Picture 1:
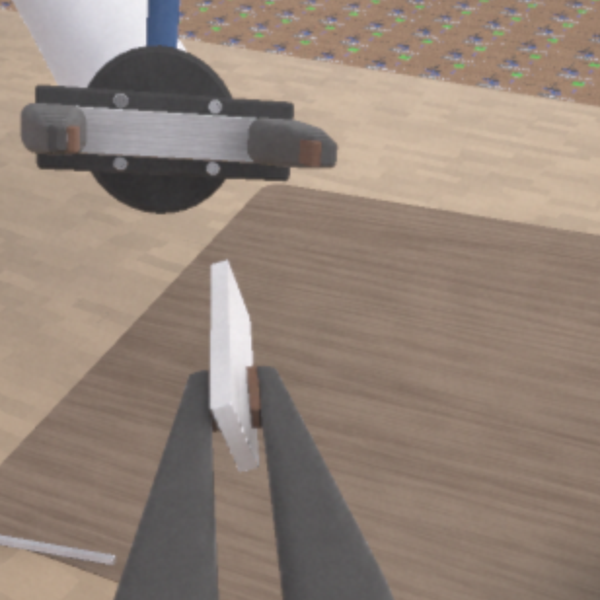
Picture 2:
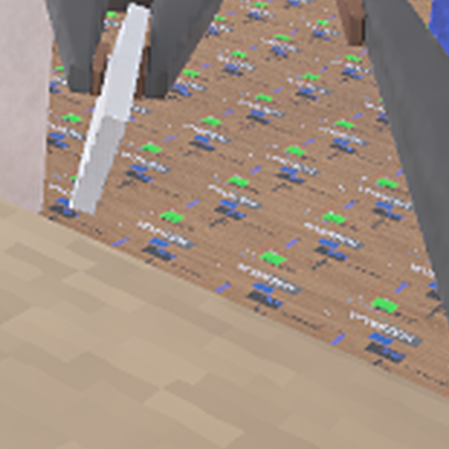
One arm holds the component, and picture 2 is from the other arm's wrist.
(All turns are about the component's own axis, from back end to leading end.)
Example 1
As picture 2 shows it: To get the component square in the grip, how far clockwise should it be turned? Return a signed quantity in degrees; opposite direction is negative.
-15
